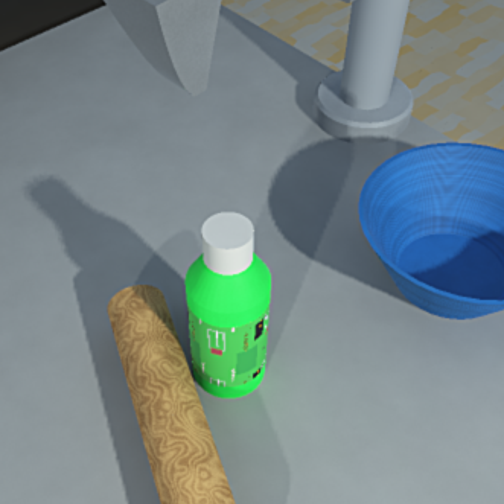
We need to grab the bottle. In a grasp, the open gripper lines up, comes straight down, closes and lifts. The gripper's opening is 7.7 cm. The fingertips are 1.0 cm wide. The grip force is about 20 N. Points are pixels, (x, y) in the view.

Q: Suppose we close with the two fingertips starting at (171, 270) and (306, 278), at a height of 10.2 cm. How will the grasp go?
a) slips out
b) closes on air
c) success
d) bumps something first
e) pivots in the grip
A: c
